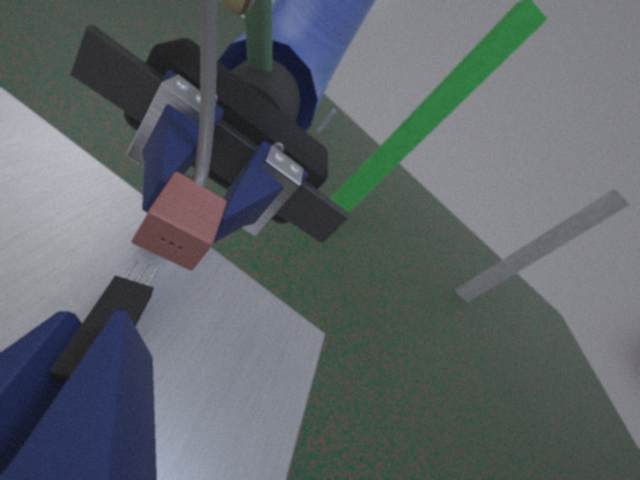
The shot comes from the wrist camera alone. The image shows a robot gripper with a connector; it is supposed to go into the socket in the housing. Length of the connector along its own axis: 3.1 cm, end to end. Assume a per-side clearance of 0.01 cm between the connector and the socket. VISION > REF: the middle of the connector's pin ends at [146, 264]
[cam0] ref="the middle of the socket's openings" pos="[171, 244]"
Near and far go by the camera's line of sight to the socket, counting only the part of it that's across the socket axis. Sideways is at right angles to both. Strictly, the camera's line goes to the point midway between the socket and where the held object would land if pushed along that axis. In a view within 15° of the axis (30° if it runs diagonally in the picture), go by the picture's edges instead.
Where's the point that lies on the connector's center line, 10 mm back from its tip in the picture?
[128, 294]
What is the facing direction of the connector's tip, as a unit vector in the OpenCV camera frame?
[0.00, -0.62, 0.78]
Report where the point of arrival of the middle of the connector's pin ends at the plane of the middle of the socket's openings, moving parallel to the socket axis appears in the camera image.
[160, 238]
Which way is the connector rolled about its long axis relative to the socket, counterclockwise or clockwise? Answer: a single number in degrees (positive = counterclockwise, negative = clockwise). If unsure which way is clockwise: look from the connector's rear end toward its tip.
11.6
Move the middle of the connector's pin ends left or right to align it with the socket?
Right
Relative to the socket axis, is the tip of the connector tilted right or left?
Right
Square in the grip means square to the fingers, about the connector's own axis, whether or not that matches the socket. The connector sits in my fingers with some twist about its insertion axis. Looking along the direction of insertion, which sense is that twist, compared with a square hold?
Clockwise
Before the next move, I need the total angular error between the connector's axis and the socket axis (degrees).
2.5 degrees
